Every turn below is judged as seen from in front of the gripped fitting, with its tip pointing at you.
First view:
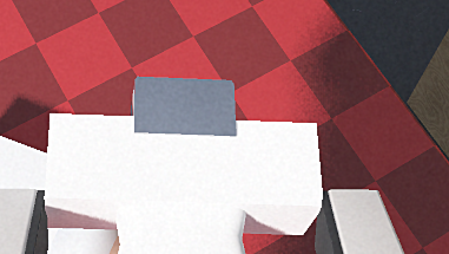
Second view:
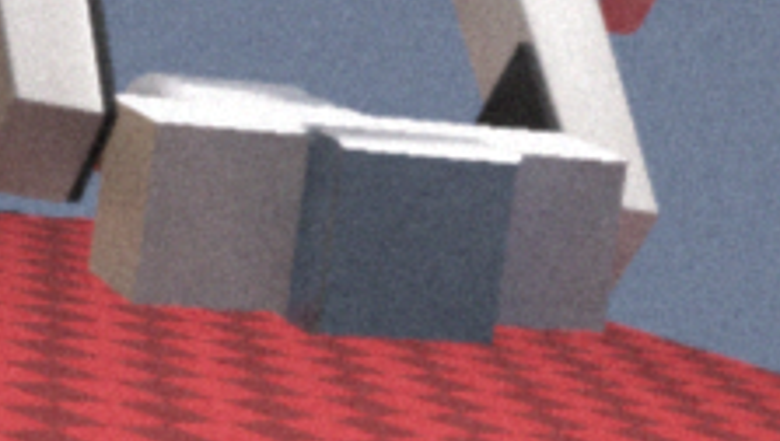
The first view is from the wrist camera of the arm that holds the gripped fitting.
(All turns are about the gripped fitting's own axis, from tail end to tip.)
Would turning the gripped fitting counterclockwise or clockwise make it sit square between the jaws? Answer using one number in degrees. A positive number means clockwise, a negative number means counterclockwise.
5.1
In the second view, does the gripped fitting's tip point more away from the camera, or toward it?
Toward
